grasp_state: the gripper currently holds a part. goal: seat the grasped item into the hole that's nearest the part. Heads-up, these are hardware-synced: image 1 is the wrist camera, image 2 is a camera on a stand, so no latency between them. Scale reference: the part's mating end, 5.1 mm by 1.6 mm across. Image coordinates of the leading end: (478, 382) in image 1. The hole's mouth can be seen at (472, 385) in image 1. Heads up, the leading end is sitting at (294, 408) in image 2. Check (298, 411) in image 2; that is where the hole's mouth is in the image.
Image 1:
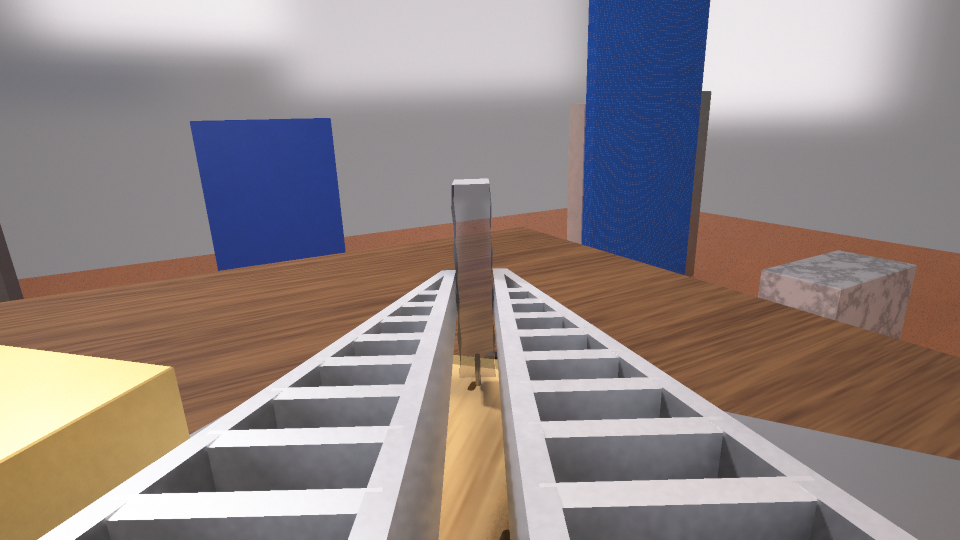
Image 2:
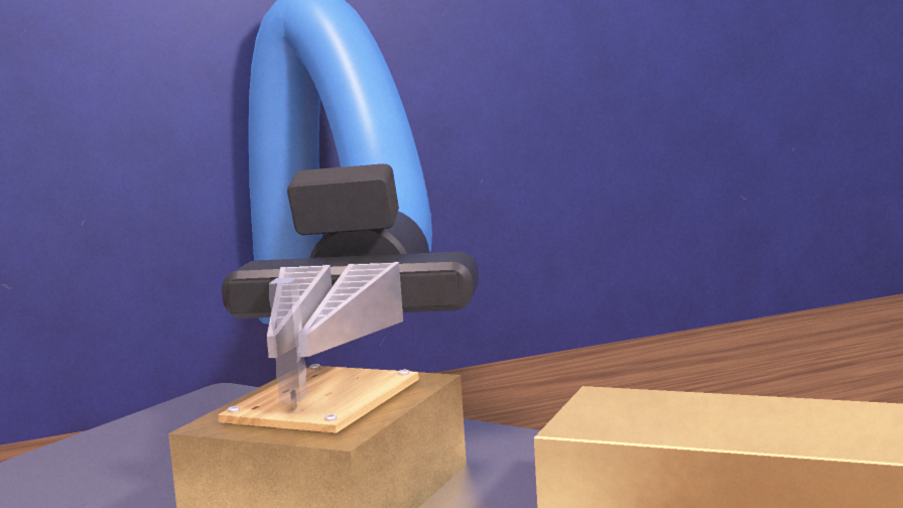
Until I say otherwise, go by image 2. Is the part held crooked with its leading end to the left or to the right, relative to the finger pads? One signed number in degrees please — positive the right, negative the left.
-0.1
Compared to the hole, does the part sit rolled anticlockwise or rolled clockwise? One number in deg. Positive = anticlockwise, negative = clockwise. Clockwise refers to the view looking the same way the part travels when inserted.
17.3
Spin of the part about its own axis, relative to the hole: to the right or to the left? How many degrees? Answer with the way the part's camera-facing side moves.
Right, 17.3°
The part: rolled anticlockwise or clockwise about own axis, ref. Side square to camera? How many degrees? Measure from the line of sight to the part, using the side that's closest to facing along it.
Unclear from this view: probably between 47.0° clockwise and 4.0° clockwise. A closer look or another angle would help.
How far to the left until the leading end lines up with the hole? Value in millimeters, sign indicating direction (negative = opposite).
-1.7
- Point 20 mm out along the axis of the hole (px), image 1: (470, 326)
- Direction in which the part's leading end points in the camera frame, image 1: [0.03, 0.96, 0.29]
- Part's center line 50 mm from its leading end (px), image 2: (285, 304)
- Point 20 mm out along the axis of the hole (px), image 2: (294, 370)
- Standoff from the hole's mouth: 1.4 mm
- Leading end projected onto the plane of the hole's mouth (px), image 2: (294, 411)
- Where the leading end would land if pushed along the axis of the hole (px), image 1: (478, 385)
